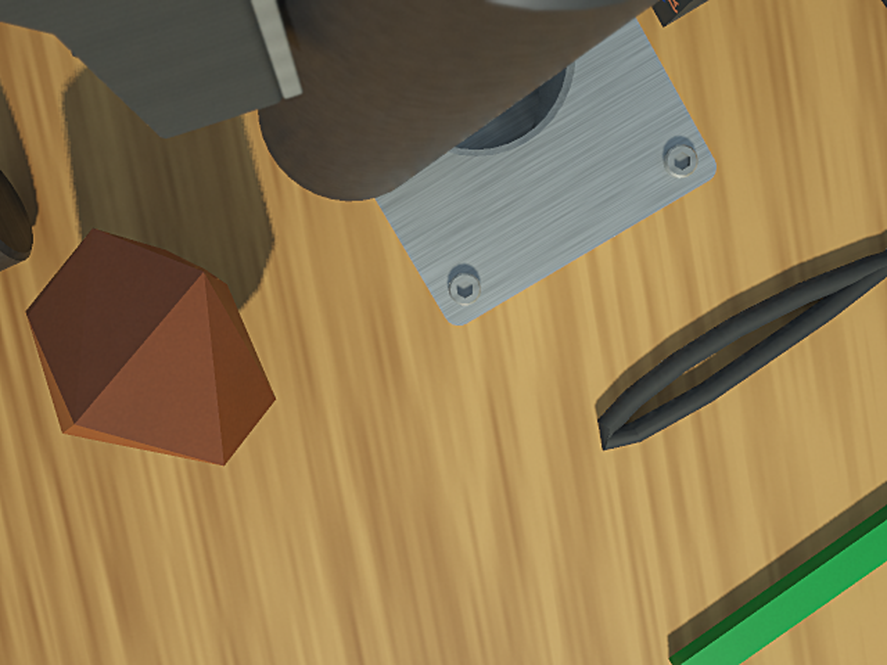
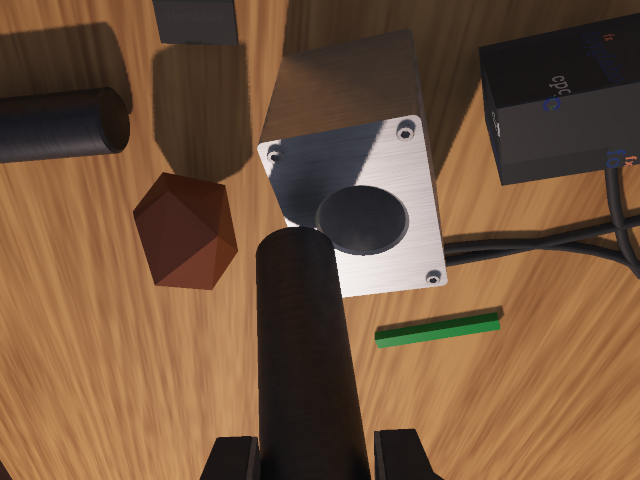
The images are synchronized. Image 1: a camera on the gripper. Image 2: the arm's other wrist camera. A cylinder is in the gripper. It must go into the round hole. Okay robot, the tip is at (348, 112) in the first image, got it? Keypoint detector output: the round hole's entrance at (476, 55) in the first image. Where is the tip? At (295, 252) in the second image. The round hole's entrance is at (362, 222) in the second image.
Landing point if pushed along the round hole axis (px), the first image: (354, 123)
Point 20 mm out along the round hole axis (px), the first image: (483, 27)
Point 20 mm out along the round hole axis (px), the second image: (360, 260)

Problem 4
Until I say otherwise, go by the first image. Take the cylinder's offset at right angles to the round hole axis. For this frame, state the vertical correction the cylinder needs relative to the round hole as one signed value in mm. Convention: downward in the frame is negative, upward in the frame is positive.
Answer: +11.6 mm

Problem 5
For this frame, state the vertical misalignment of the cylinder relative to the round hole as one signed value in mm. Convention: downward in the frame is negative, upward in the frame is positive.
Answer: -11.6 mm
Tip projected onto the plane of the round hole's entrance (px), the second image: (298, 230)

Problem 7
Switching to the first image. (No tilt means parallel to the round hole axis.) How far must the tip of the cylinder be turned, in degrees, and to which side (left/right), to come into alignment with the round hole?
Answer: 10 degrees, right

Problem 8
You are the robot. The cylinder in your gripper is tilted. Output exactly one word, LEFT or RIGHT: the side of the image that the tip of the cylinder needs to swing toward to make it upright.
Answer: RIGHT
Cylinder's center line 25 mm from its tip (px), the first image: (363, 79)
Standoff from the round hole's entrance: 12.3 mm

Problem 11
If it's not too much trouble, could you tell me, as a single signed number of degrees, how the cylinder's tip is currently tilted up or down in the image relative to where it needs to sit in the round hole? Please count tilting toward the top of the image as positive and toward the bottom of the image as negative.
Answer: -2°
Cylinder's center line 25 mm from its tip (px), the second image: (300, 306)
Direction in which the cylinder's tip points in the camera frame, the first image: [-0.18, -0.06, 0.98]
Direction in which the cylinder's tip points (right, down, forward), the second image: [-0.09, -0.69, 0.72]
